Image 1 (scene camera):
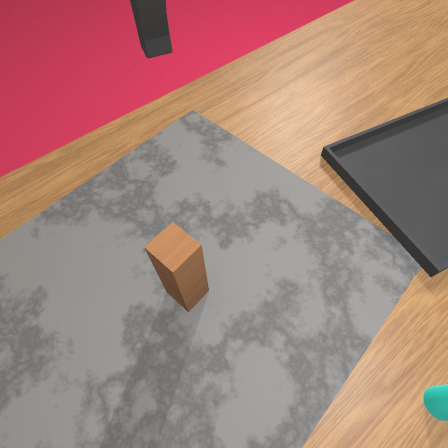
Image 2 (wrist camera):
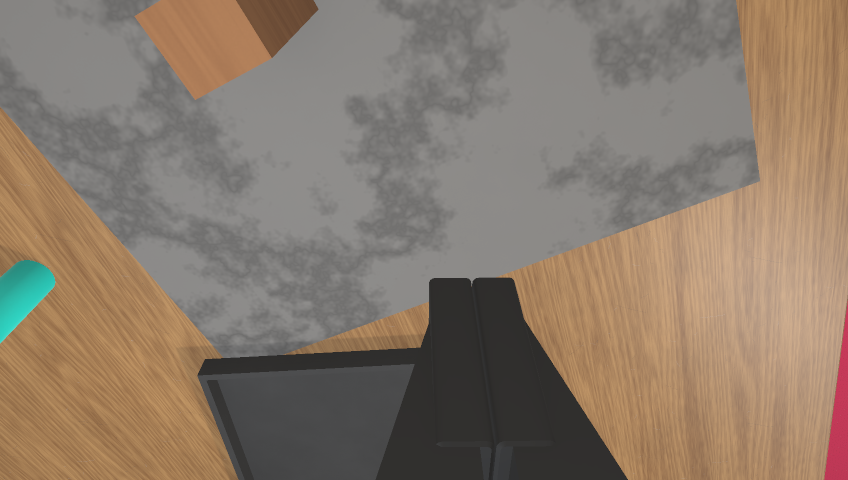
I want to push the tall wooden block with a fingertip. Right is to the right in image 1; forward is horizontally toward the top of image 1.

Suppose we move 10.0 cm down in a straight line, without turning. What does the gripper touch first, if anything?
Nothing
